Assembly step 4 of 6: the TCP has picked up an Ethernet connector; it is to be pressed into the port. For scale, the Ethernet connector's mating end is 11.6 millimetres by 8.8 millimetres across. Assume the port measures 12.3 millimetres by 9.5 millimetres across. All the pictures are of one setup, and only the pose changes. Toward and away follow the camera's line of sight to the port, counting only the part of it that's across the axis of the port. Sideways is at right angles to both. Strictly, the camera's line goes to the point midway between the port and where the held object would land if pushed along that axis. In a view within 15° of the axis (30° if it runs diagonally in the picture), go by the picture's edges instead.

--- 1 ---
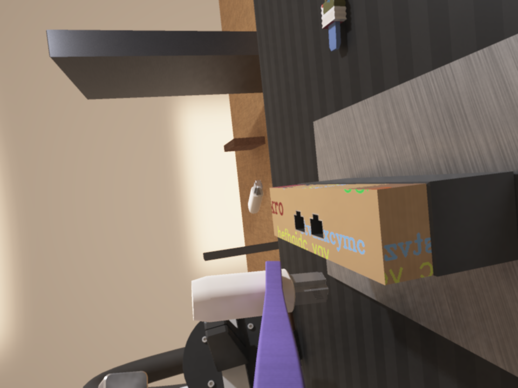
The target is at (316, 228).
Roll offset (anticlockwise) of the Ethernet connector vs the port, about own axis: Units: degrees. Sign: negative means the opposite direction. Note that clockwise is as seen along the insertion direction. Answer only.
-22
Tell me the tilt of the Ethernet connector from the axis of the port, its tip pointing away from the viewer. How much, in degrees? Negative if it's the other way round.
-1
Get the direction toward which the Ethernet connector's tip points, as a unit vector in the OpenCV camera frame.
[0.97, -0.04, 0.22]

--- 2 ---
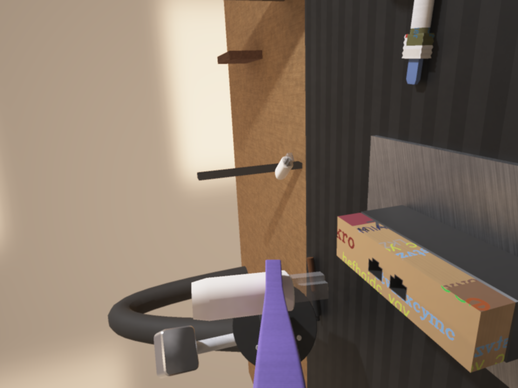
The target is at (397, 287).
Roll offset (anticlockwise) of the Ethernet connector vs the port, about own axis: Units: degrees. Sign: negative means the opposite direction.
12
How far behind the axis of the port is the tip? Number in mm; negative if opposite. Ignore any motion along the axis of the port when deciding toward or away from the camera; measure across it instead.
-24.2
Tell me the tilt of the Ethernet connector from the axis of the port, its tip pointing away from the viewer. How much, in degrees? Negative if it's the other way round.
-3
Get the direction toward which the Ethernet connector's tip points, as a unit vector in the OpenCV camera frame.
[0.98, -0.06, 0.19]

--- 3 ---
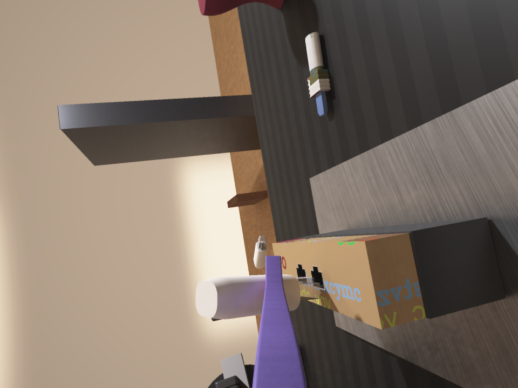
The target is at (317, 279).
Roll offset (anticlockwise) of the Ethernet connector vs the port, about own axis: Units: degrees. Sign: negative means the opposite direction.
-1
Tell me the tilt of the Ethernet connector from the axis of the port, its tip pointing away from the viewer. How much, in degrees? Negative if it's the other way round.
27
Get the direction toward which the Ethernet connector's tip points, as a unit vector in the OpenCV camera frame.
[0.77, 0.11, 0.62]
